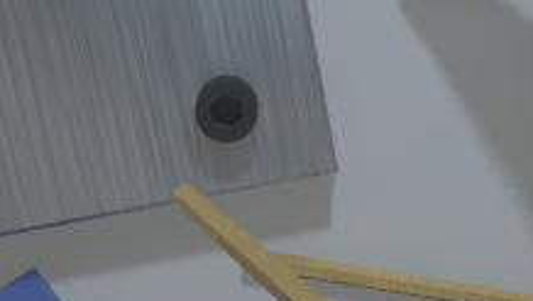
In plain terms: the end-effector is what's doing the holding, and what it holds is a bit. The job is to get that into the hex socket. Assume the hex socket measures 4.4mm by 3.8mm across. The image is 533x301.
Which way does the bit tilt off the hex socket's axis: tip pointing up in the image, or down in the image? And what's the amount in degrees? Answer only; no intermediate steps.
up, 2 degrees
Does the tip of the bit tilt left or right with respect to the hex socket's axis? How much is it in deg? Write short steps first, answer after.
Tip at (184, 195)
30 mm back along its center line: (262, 265)
If it were straight, that would be at (169, 268)
The difference has a component of 91.8 px right
At about 8.77 px/mm, that's 91.8 / 8.77 = 10.5 mm
Its back end leans asin(10.5 / 30) = 20° that way, so its tip points left
So: left, 20 degrees
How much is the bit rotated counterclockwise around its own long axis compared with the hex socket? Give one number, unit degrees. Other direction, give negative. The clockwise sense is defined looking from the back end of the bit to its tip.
-8
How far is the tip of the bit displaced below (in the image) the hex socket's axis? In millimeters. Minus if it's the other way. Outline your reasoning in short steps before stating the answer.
Tip at (184, 195), hex socket at (226, 112)
Gap along the axis ≈ 9.3 mm
Pushed straight in, it lands at (188, 177)
Its miss has a component of 63.3 px down in the image
Scale that way ≈ 6.77 px/mm
Offset = 63.3 / 6.77 = 9.4 mm
So: 9.4
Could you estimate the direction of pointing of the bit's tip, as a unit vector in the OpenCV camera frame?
[-0.49, -0.23, 0.84]
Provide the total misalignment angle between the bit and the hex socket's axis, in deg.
21 degrees
